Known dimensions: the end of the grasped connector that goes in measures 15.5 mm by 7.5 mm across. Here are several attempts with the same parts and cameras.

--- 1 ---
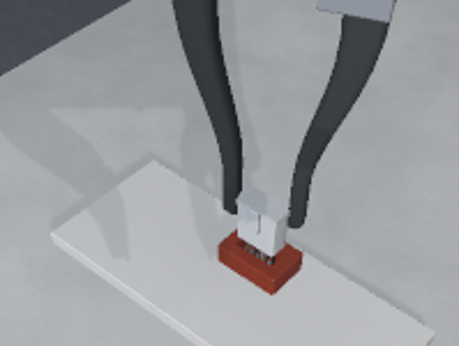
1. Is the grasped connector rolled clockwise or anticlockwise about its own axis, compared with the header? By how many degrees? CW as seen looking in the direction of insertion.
0°

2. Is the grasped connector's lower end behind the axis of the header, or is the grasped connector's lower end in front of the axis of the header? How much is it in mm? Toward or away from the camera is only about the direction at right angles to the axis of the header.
0 mm

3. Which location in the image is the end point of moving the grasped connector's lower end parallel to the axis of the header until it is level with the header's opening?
(260, 248)

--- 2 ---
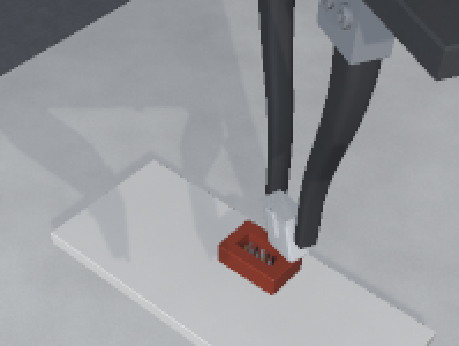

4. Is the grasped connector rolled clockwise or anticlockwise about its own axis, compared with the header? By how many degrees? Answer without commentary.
22° clockwise

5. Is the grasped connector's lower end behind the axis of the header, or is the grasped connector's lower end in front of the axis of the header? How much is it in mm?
2 mm in front

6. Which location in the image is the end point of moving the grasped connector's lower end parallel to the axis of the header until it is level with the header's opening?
(287, 255)

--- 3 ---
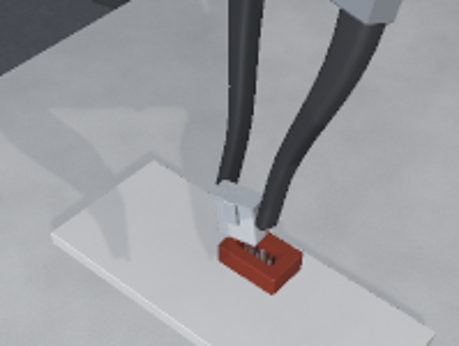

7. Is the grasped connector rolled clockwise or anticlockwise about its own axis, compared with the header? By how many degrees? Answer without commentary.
5° anticlockwise

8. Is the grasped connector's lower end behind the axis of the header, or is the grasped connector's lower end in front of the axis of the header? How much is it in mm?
5 mm behind

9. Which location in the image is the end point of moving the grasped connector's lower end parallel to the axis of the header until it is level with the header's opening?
(242, 237)

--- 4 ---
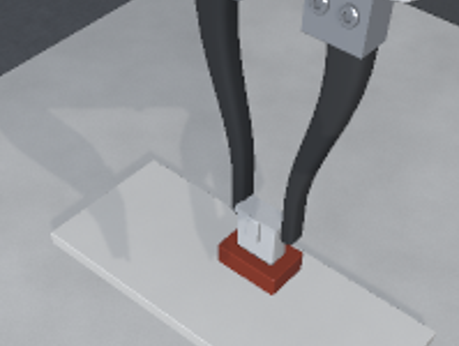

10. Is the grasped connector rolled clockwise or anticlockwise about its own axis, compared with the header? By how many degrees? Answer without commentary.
0°

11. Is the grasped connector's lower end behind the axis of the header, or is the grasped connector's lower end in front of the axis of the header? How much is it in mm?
0 mm

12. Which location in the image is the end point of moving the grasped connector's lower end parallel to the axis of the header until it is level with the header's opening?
(260, 248)

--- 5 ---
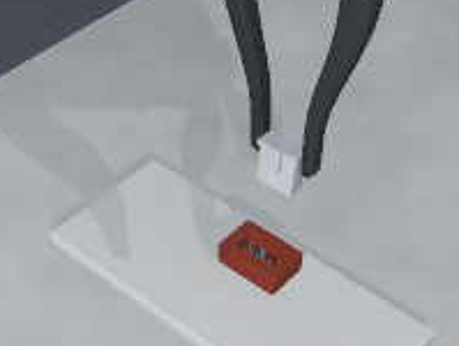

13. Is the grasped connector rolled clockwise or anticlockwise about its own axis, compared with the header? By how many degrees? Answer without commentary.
1° anticlockwise

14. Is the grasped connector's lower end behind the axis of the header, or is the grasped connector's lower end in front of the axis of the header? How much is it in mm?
33 mm behind

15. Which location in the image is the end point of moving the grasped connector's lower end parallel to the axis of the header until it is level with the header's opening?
(278, 184)

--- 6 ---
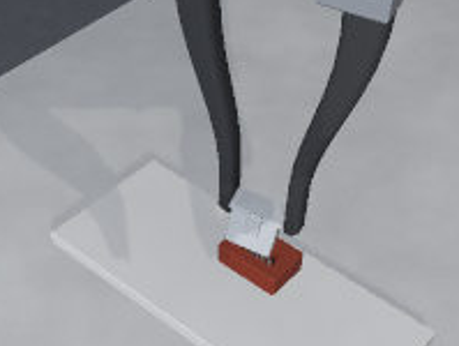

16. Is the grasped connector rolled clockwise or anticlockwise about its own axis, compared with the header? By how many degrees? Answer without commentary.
19° anticlockwise

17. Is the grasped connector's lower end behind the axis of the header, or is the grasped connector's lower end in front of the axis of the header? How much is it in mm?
5 mm in front

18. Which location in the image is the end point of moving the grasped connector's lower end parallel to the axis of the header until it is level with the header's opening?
(249, 259)

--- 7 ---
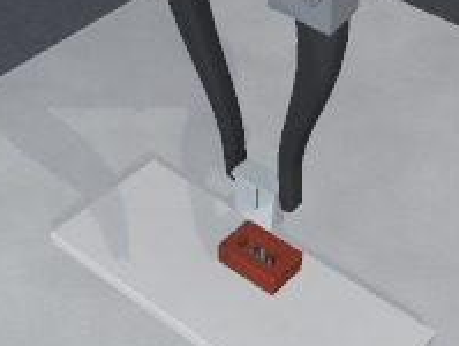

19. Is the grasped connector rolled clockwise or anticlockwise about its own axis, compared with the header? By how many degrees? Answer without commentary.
0°

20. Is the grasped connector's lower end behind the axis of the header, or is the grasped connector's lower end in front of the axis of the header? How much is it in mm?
6 mm behind

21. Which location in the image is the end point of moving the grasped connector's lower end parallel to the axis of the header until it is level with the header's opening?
(257, 236)
